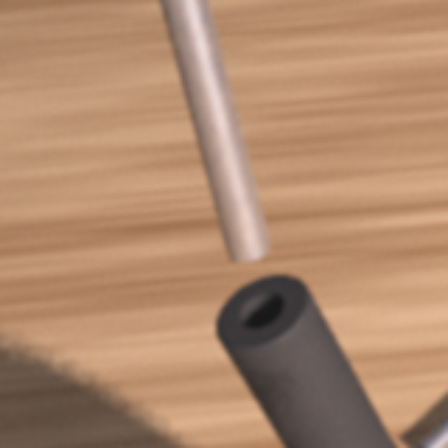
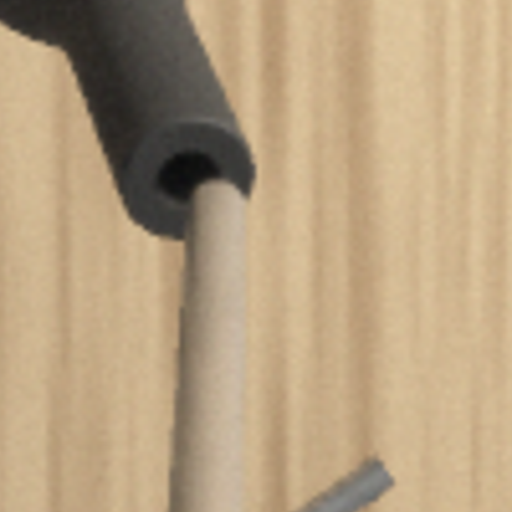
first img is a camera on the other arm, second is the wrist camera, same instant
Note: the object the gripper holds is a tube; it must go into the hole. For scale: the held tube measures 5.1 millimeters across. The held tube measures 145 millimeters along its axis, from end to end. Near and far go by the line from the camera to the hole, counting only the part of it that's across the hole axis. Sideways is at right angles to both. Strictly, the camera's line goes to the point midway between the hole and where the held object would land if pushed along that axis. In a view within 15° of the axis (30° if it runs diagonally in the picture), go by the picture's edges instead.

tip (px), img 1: x=249, y=250
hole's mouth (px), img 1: x=261, y=310
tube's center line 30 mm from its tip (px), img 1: x=190, y=26
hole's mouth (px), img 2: x=188, y=180
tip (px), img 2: x=216, y=209
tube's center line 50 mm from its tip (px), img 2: x=207, y=448
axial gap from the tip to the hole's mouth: 11 mm
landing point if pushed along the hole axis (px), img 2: x=193, y=153
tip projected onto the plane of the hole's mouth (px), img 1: x=282, y=307
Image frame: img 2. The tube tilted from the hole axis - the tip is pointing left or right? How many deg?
right, 8 degrees
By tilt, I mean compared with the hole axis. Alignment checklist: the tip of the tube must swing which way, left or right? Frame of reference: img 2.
left
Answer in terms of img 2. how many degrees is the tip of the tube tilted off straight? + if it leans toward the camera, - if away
-12°
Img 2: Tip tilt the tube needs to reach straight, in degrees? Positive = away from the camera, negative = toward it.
-12°
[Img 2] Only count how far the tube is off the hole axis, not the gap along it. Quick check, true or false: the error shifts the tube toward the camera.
True
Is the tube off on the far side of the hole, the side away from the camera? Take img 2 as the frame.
No
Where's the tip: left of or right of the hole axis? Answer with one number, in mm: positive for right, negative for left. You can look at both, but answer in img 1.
2
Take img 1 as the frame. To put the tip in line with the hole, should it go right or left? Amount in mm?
left, 2 mm
